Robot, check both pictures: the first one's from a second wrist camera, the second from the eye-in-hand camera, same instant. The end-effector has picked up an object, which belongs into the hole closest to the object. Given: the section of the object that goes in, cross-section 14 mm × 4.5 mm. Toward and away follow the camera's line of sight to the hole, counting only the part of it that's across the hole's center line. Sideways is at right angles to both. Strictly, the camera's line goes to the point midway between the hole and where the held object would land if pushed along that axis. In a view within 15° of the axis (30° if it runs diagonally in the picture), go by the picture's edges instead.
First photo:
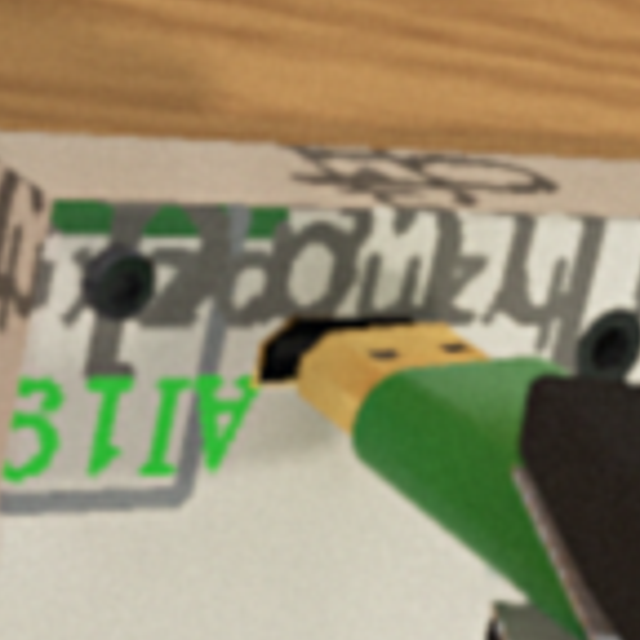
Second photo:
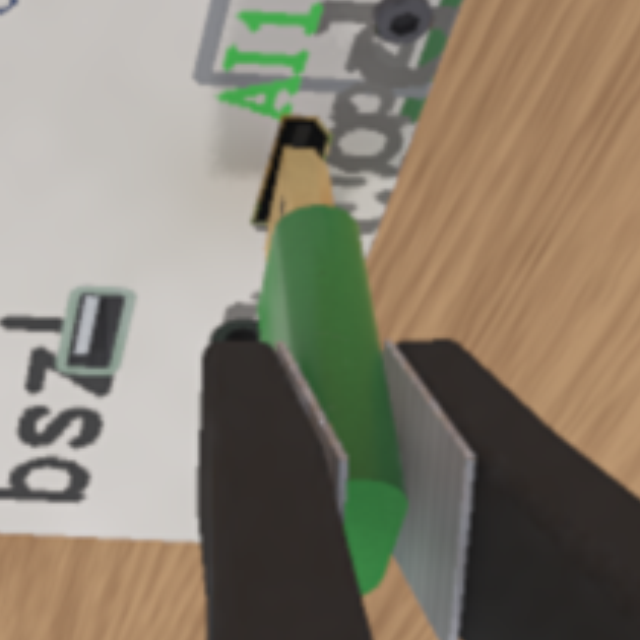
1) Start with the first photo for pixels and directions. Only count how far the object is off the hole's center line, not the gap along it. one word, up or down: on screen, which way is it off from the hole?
up
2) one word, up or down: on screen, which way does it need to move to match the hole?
down
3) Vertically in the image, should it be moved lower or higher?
Lower
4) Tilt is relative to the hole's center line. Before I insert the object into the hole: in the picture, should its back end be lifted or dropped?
Lifted
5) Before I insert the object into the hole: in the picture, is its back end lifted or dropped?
Dropped
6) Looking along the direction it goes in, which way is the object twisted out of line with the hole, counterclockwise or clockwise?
It's twisted 4° counterclockwise out of line.
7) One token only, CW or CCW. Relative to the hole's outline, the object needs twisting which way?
CW
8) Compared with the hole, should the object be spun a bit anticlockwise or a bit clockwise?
clockwise
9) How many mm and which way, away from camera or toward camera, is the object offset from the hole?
1.3 mm away from the camera.
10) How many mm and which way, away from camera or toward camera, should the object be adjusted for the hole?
1.3 mm toward the camera.
